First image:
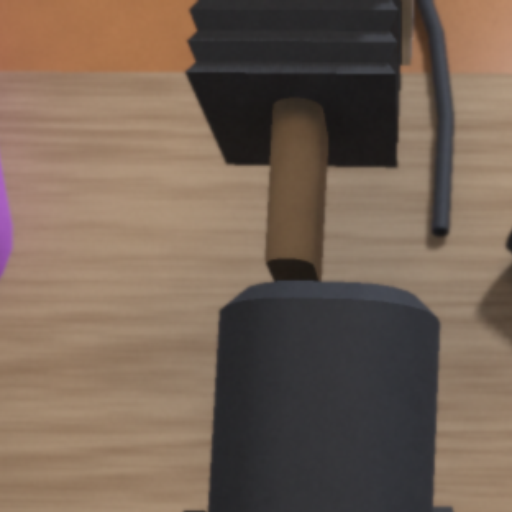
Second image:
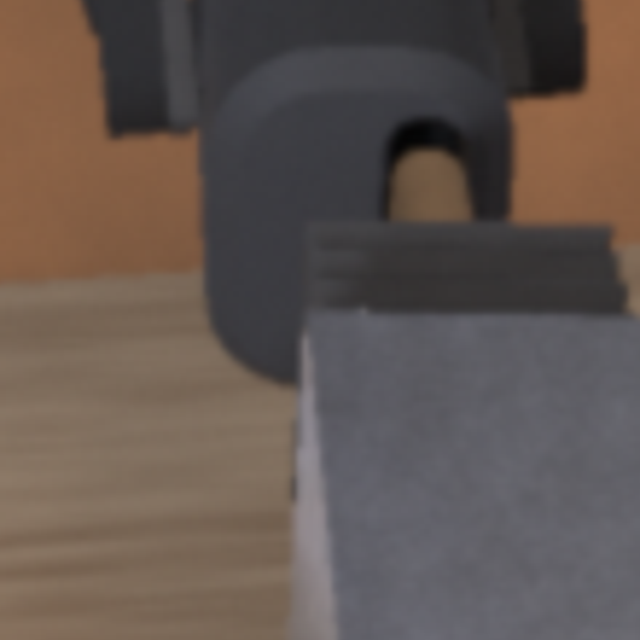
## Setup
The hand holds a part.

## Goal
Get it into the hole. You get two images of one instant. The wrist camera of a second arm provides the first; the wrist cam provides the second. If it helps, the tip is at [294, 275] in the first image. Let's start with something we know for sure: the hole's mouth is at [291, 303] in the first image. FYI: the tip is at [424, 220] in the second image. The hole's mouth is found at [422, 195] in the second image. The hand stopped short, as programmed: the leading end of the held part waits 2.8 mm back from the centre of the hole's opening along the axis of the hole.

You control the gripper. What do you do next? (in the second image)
It's lined up and straight, so slide it straight in.
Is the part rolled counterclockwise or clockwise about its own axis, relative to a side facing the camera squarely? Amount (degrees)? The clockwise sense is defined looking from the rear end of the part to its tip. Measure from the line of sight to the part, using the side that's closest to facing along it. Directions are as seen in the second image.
11° clockwise
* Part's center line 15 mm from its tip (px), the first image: [301, 125]
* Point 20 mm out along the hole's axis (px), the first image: [301, 103]
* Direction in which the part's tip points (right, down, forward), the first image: [-0.05, 1.00, -0.08]
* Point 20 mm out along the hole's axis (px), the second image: [453, 385]
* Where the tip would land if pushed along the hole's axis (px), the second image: [420, 195]
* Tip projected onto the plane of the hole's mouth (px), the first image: [292, 303]
